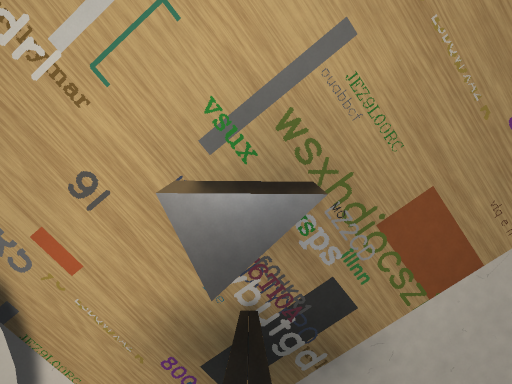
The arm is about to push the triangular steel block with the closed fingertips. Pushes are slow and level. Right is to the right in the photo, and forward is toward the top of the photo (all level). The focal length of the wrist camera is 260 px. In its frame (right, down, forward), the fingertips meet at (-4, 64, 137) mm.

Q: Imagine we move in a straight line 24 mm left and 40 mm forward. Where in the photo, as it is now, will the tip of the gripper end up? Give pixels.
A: (200, 243)

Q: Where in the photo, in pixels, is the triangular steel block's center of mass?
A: (233, 221)

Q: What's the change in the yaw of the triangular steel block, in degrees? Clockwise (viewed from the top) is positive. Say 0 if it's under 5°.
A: 37
